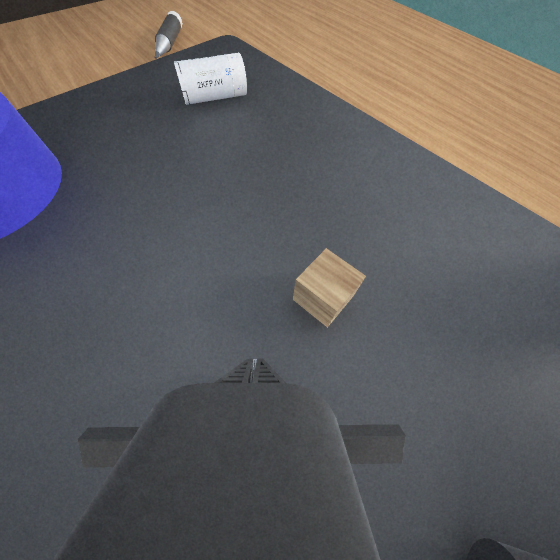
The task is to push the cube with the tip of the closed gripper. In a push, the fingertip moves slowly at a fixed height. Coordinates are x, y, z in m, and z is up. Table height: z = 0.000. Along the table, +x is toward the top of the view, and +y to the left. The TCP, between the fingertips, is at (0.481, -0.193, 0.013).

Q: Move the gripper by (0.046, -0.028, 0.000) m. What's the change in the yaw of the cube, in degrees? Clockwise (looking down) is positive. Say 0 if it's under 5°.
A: 19
